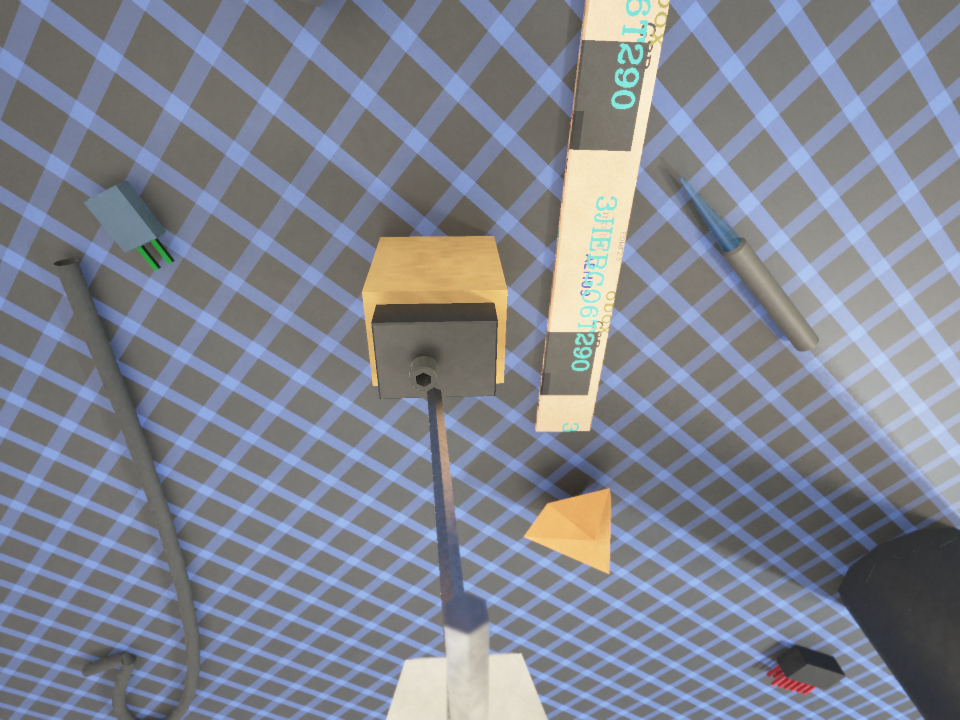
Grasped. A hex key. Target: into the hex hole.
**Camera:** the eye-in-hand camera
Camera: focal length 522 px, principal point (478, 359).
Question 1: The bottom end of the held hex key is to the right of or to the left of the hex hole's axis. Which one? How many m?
0.002 m right
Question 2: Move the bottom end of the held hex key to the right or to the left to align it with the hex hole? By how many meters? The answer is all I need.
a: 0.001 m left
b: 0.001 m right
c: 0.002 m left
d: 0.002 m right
c
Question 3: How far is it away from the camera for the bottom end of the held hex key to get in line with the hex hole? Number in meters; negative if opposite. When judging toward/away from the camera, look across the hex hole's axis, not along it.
0.003
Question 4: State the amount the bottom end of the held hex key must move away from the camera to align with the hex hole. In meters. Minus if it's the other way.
0.003
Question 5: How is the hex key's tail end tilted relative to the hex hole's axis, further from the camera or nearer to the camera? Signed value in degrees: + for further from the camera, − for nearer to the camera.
-5
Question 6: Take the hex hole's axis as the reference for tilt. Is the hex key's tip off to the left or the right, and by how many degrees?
The left, 3°
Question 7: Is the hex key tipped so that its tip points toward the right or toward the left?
Its tip points toward the left.
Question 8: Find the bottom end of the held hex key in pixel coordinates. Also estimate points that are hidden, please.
(434, 393)
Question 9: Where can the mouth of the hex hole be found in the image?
(423, 379)
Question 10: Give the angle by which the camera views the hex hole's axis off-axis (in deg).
33
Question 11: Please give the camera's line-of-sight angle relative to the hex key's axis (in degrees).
31
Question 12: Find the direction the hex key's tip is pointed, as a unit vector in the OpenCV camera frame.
[-0.12, -0.45, 0.88]
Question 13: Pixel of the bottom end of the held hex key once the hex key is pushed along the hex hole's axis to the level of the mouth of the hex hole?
(434, 371)
